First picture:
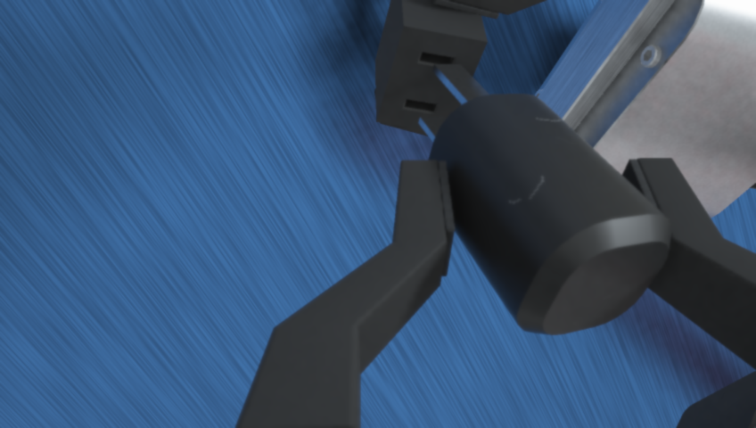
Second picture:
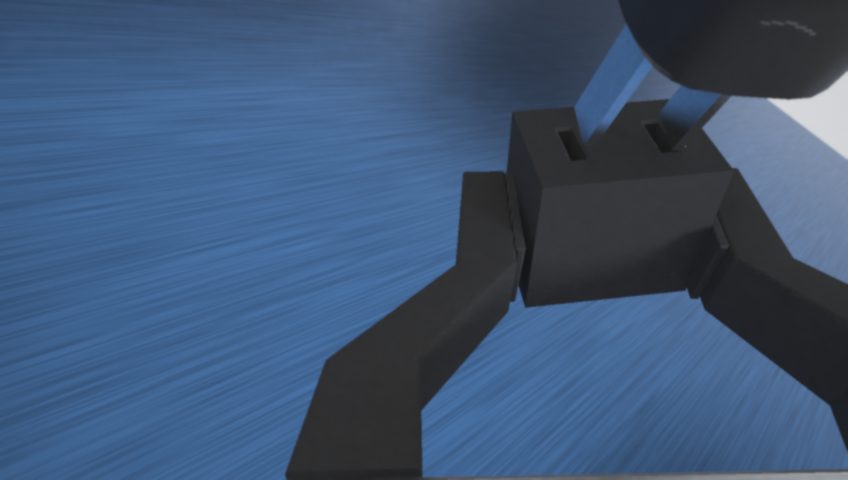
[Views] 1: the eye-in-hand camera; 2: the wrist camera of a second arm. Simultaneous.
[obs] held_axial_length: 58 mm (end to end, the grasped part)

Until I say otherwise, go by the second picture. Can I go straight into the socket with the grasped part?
No. Swing the grasped part's back end 17 degrees left and 12 degrees away from the camera, pivoting on its leading end. Shift the grasped part 1.0 mm left and 1.7 mm away from the camera. Then slide it straight in.
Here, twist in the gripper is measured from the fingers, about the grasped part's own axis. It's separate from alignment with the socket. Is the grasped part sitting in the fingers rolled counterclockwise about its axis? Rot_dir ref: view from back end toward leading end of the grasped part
no
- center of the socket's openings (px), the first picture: (428, 84)
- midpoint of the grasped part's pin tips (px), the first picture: (438, 93)
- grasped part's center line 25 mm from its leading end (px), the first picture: (495, 161)
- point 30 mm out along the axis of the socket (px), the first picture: (439, 184)
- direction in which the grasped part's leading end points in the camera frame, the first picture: [-0.36, -0.65, 0.67]
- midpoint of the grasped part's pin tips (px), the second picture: (626, 130)
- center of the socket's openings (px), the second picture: (616, 139)
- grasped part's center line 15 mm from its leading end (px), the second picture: (687, 50)
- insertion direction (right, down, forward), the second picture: [0.01, 0.72, 0.70]
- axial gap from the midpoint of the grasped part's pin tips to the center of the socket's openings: 2.8 mm
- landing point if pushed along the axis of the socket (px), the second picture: (622, 147)
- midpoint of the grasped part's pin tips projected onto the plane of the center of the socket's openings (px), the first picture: (437, 85)
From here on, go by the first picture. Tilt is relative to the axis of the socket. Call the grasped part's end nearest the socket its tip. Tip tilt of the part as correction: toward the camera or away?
As correction, the tip should be tilted 3° toward the camera.
